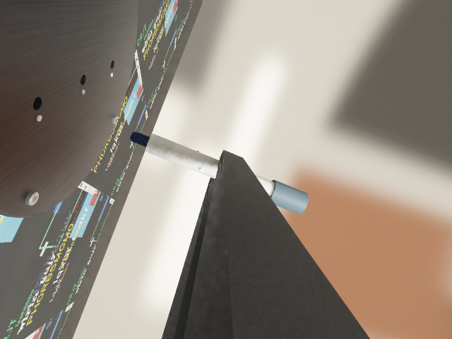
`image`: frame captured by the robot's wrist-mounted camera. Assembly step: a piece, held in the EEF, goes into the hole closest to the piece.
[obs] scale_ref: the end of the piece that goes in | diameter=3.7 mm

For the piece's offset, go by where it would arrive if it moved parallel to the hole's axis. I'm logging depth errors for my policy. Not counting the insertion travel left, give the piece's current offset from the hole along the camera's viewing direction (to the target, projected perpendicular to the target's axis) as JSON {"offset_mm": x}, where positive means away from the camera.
{"offset_mm": 2.8}
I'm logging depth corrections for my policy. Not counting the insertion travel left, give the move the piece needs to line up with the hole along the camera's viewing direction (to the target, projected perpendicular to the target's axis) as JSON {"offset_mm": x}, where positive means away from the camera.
{"offset_mm": -2.8}
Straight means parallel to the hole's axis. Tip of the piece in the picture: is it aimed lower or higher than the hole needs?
higher
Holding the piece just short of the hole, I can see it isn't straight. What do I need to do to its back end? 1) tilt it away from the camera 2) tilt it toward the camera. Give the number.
2
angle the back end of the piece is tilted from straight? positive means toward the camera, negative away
-1.9°
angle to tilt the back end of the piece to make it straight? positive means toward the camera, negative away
+1.9°
